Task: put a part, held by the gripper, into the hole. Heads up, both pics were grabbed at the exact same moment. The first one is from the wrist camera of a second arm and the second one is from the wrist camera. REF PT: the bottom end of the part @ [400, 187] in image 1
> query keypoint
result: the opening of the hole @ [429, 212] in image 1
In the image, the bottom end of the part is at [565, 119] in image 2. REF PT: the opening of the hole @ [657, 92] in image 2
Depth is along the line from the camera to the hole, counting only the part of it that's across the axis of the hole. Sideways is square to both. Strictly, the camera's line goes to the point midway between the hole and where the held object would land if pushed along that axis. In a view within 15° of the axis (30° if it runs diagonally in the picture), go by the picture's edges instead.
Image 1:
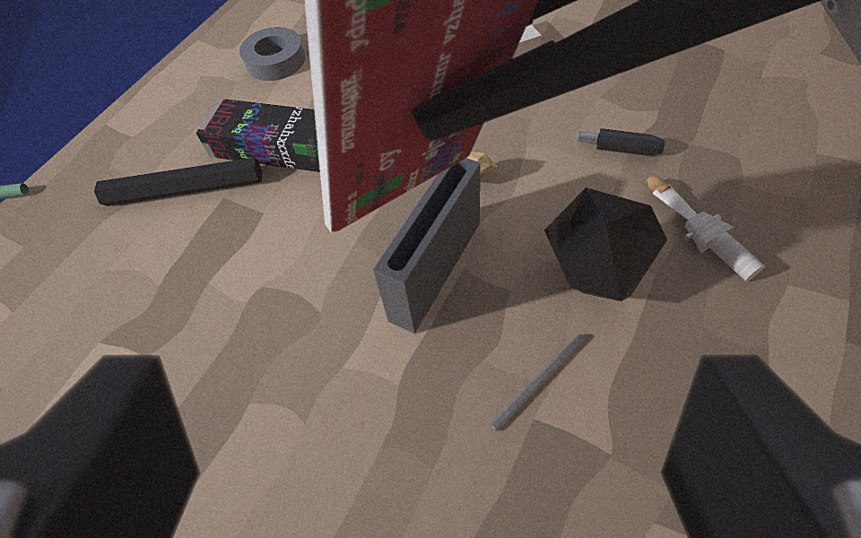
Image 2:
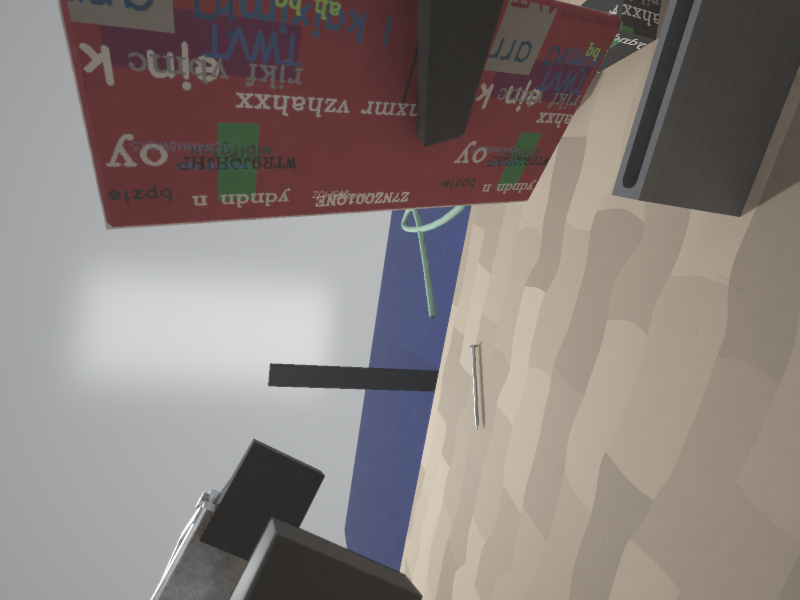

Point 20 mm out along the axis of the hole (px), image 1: [426, 179]
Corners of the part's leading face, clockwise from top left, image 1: [327, 222], [462, 146], [468, 154], [333, 231]
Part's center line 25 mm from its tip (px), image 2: [505, 116]
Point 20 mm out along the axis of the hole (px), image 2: [603, 79]
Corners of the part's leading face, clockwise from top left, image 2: [612, 16], [623, 22], [528, 199], [521, 192]
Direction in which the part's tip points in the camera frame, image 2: [0.86, -0.15, 0.49]
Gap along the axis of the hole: 28 mm
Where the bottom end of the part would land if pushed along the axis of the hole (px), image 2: [638, 134]
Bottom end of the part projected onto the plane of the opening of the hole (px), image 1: [408, 234]

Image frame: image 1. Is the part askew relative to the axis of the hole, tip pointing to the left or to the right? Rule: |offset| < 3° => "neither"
Left

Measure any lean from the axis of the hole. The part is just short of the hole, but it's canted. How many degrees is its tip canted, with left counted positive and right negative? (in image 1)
+10.4°

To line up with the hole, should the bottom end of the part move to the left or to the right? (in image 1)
Right

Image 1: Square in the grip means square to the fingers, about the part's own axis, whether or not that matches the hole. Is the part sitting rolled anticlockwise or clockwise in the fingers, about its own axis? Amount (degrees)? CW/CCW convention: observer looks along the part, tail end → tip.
14.0° anticlockwise

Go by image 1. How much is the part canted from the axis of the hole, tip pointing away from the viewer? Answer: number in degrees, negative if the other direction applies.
16.9

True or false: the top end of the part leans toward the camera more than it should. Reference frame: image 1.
True

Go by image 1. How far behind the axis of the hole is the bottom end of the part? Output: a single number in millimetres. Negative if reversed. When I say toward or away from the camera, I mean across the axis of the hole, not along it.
-9

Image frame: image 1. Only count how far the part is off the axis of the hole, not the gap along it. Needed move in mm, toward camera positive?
-9 mm

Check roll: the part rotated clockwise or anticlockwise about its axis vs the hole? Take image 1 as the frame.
Clockwise
